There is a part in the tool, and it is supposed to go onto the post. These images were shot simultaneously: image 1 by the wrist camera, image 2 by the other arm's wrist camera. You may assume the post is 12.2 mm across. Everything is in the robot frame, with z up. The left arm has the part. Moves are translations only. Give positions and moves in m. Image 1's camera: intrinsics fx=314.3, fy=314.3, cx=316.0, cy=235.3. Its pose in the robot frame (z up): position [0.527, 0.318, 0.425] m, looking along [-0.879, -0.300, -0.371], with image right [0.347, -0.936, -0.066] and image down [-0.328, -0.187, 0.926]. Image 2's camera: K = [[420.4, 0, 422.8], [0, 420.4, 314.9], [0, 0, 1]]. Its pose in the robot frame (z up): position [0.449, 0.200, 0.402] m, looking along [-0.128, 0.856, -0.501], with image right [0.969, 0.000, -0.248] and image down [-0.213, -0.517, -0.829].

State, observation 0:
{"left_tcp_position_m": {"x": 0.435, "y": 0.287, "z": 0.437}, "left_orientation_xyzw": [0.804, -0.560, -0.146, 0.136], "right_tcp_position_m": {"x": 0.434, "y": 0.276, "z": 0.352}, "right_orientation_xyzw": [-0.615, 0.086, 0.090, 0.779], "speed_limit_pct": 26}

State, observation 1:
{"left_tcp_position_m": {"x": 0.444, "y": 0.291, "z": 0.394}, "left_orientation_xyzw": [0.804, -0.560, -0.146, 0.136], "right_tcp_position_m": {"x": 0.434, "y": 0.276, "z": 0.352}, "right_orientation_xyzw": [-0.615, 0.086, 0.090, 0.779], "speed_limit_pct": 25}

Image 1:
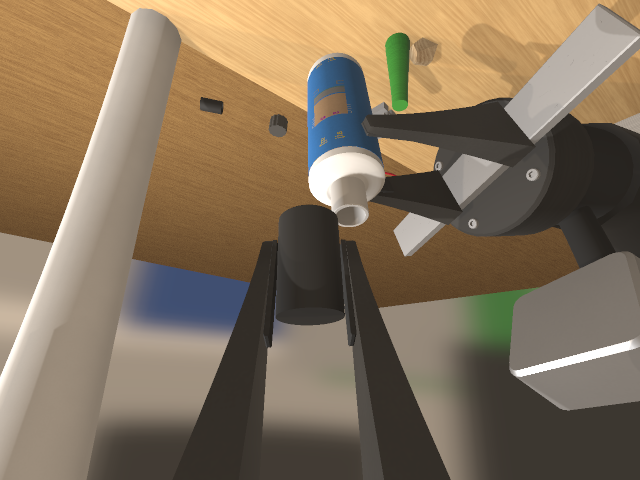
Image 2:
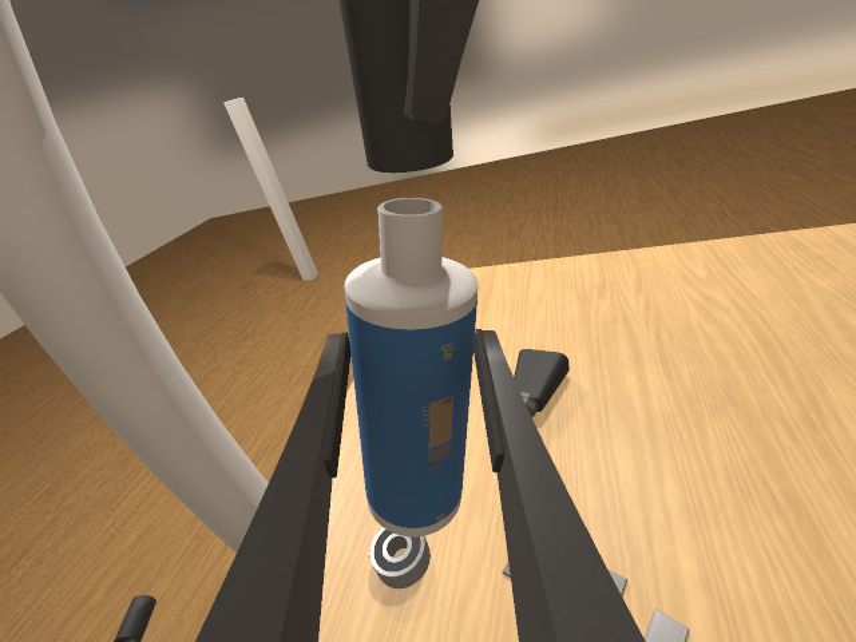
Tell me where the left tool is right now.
{"x": 0.444, "y": 0.291, "z": 0.394}
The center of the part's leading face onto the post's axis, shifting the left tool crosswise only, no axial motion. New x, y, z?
{"x": 0.444, "y": 0.276, "z": 0.394}
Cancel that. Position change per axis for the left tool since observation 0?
{"x": 0.009, "y": 0.004, "z": -0.043}
